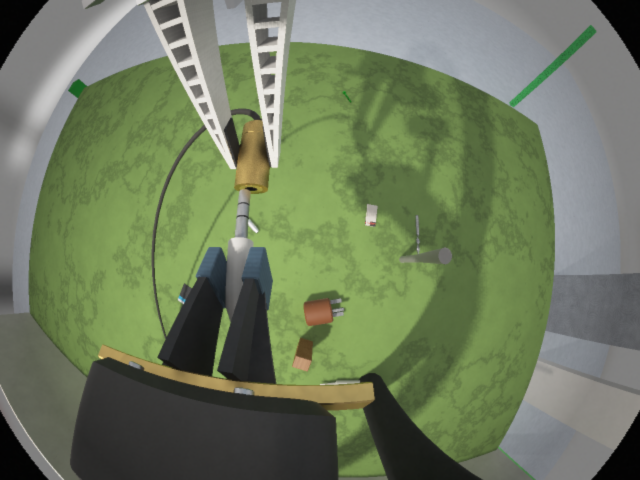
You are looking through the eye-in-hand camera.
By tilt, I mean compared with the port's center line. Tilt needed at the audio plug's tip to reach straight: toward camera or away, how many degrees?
Toward, 19°

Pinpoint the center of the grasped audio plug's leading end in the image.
(245, 191)

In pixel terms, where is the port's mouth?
(251, 188)

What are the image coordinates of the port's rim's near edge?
(251, 186)

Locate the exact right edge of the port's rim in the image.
(257, 189)

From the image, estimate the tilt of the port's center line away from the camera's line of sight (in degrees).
72°

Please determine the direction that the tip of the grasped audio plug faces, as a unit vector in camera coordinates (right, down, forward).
[-0.09, -0.91, 0.40]

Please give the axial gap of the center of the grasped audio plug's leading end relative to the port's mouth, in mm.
1.8 mm

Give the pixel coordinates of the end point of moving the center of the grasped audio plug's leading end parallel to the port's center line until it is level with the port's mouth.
(245, 188)

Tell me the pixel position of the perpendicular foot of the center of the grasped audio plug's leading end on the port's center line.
(250, 192)
